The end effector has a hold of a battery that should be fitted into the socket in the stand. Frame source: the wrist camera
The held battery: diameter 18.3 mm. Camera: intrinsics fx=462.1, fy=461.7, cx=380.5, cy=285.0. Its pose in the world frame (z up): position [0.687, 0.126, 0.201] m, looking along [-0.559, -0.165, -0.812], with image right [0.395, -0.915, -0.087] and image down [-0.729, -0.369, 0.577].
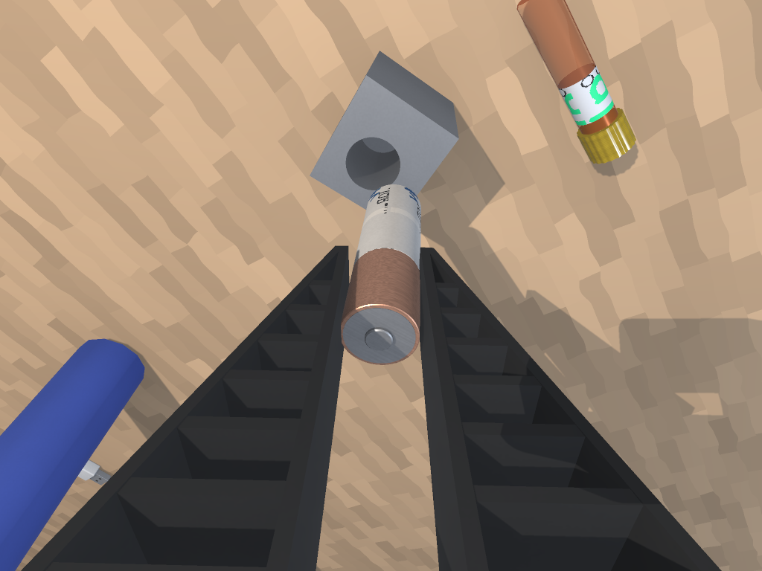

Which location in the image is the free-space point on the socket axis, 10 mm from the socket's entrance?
[369, 175]
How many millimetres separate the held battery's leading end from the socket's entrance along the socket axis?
12 mm
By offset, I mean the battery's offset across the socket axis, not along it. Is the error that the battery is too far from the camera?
Yes
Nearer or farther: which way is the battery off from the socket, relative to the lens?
Farther
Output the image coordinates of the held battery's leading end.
[394, 209]
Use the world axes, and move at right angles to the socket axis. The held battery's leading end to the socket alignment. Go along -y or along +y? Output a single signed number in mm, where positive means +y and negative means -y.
12
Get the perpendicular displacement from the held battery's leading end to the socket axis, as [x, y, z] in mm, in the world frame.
[6.8, 12.0, 0.0]
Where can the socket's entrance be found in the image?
[372, 164]
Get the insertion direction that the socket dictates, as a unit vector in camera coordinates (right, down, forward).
[0.09, -0.58, 0.81]
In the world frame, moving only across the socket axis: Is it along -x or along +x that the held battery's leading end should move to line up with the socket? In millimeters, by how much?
7 mm +x
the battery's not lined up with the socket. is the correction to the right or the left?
to the left
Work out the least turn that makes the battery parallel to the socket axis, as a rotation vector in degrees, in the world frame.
[-1, 0, 0]
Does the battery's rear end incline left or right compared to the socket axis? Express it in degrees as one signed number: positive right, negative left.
1
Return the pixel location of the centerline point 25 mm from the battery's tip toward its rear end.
[389, 246]
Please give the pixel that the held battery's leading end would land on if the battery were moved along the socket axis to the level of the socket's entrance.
[396, 194]
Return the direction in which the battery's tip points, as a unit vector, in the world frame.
[0.00, 0.01, -1.00]
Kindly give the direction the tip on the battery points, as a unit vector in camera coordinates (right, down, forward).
[0.08, -0.58, 0.81]
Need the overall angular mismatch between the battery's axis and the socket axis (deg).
1
